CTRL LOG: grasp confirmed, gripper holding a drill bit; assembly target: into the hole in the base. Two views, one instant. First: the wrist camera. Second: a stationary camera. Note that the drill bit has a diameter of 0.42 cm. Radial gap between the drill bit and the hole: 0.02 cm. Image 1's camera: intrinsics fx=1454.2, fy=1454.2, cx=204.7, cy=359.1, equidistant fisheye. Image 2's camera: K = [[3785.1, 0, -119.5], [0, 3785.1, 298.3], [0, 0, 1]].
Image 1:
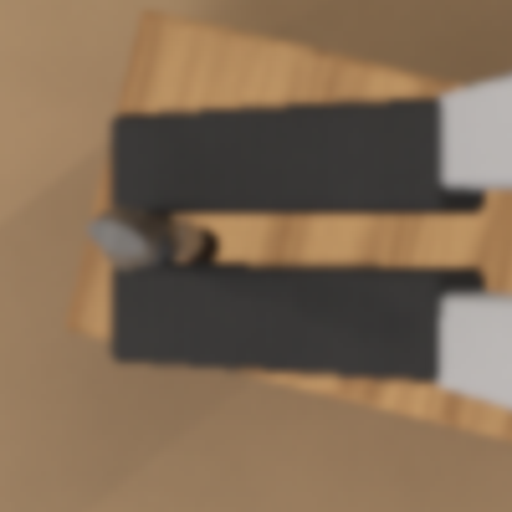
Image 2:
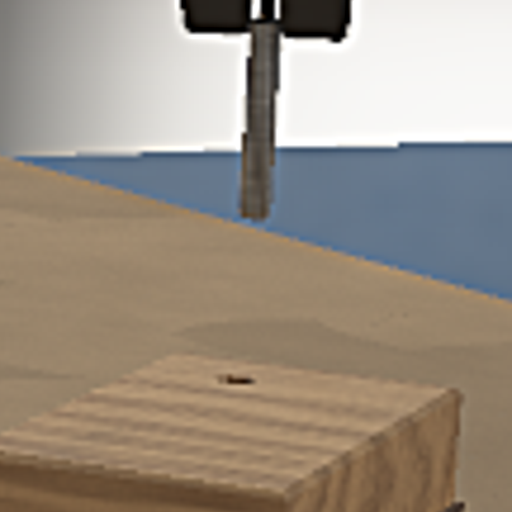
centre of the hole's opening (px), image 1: (202, 246)
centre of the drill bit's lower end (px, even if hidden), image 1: (182, 238)
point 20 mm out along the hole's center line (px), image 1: (187, 247)
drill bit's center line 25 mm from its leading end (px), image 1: (160, 238)
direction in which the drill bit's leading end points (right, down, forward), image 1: [0.06, -0.08, 0.99]
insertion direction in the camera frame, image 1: [0.07, -0.08, 0.99]
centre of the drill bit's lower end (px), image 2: (254, 217)
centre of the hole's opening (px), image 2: (236, 379)
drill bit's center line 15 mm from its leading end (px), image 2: (261, 100)
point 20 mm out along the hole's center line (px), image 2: (245, 225)
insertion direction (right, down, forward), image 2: [-0.04, 0.98, 0.18]
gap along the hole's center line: 21.1 mm
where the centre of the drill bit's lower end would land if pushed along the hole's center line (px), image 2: (243, 379)
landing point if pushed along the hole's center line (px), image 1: (197, 238)
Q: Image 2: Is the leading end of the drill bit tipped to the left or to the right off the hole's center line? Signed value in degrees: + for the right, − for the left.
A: 0
